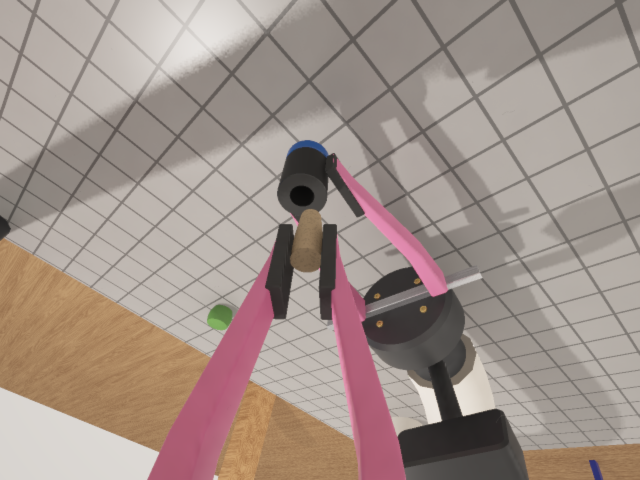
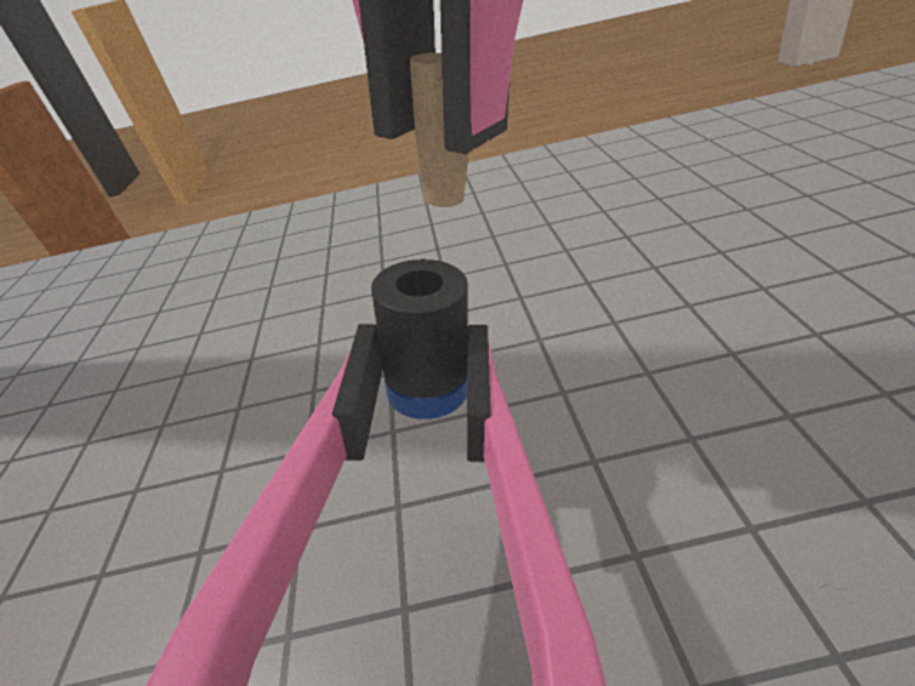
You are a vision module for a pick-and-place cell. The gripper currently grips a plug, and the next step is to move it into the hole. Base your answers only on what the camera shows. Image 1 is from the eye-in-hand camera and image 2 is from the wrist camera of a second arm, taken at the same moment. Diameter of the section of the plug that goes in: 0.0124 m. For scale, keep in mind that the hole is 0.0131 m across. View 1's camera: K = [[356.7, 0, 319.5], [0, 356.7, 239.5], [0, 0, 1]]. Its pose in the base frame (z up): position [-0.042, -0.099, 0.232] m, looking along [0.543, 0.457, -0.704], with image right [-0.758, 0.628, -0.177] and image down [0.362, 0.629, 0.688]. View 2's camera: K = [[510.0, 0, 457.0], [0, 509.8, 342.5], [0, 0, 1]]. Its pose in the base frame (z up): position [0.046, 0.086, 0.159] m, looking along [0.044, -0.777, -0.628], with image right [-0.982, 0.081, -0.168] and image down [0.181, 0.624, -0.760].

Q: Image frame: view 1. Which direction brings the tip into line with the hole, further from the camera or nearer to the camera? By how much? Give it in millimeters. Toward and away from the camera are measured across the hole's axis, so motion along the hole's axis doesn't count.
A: further, 4.8 mm
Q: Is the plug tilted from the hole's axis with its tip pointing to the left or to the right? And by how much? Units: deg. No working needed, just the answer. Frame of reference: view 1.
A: 0°
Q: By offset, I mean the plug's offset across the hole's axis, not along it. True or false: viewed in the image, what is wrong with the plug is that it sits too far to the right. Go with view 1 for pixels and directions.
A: True
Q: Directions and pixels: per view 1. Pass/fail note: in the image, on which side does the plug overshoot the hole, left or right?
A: Right
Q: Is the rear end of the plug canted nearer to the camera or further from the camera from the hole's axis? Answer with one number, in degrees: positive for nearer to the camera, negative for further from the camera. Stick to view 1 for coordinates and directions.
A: 1
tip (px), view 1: (311, 217)
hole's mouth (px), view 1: (302, 196)
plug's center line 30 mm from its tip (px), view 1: (306, 260)
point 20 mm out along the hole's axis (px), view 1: (298, 218)
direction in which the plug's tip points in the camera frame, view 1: [0.04, -0.62, 0.78]
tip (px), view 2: (444, 198)
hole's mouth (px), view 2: (419, 282)
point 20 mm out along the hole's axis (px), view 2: (414, 214)
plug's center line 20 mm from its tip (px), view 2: (442, 111)
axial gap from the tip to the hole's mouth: 24.3 mm
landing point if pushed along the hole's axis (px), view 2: (447, 283)
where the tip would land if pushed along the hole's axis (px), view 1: (314, 190)
